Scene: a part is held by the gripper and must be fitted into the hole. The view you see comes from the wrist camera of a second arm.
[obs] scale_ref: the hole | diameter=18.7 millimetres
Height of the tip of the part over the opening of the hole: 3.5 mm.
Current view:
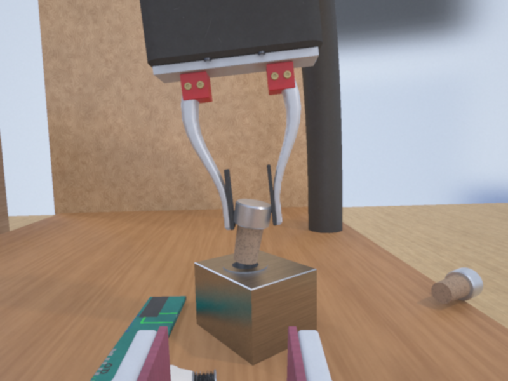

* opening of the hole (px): (245,264)
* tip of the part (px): (245,259)
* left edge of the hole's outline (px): (231,265)
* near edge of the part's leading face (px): (245,264)
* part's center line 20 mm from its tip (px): (249,232)
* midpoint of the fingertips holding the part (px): (253,225)
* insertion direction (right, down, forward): [0.02, 0.99, 0.11]
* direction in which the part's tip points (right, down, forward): [-0.15, 0.97, 0.17]
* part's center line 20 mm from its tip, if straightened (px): (244,231)
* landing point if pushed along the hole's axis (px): (245,264)

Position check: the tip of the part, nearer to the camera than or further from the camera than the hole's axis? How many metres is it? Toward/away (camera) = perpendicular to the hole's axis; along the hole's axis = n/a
Unclear from this view: probably between 0.004 m nearer and 0.006 m further. A closer look or another angle would help.

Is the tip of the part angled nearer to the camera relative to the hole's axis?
no

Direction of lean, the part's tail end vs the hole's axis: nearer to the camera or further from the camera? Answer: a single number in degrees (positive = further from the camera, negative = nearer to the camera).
-4

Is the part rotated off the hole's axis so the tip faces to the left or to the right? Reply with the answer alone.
left

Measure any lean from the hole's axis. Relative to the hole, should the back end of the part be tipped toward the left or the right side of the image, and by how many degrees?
Toward the left side, 10 degrees
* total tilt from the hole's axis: 10°
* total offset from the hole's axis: 0.000 m
